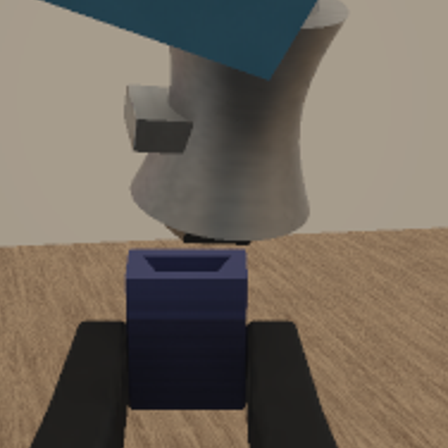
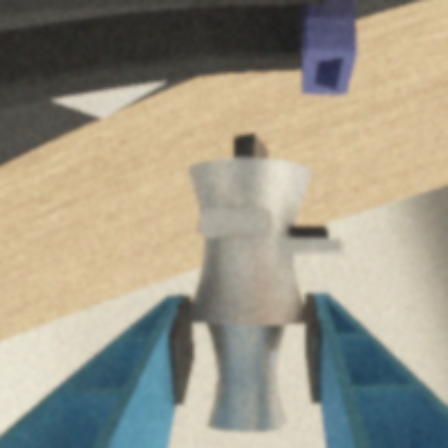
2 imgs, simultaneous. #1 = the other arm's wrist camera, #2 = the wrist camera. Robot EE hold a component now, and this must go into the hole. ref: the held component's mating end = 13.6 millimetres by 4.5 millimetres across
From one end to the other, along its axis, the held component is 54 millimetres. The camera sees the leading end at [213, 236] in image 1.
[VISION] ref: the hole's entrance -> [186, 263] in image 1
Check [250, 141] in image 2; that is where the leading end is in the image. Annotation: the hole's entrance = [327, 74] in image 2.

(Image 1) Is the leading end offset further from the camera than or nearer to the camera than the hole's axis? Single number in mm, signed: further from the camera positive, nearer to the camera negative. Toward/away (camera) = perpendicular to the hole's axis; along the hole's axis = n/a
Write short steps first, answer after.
Image 1: leading end at [213, 236], hole at [186, 263]
Image 2: leading end at [250, 141], hole at [327, 74]
Let g be the gap along the axis, d the offset away from image 1's camera, and s the offset to the right in image 1
s ≈ 4.0 mm
In image 1 it looks 3.7 mm out along the axis: 0.86 g + 0.5 d - 0.01 s = 3.7
In image 2 it looks -14.8 mm across the axis (right is positive): 1.0 d - 0.08 s = -14.8
Solving: g = 12.8 mm, d = -14.5 mm
Answer: -14.5

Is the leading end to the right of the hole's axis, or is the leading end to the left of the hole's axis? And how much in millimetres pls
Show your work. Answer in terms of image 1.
Leading end at [213, 236], hole at [186, 263]
Gap along the axis ≈ 12.8 mm
Pushed straight in, it lands at [213, 315]
Its miss has a component of 26.7 px to the right
Scale that way ≈ 6.74 px/mm
Offset = 26.7 / 6.74 = 4.0 mm
Answer: 4.0 mm right

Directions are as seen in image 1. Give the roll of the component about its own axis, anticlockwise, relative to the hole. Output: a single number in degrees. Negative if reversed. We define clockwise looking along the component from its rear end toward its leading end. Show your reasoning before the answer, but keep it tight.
Across its leading end, its midline runs from [170, 234] to [257, 237]
Matched to the hole, that would run from [169, 230] to [258, 241]
So it's rolled about 10° anticlockwise
Answer: 10
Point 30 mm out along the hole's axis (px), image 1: [185, 81]
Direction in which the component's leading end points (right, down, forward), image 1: [-0.14, 0.92, 0.37]
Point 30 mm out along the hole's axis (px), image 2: [329, 223]
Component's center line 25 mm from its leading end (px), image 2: [248, 271]
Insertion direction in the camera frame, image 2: [0.00, -0.99, 0.12]
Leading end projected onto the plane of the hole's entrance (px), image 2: [252, 82]

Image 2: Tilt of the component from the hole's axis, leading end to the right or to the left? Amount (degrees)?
1 degree right
